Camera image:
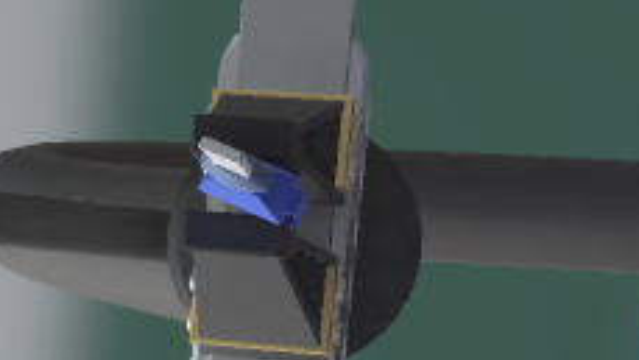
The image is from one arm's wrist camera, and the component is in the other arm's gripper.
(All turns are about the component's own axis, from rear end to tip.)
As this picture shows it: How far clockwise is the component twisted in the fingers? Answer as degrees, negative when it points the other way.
19

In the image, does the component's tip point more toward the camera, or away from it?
toward
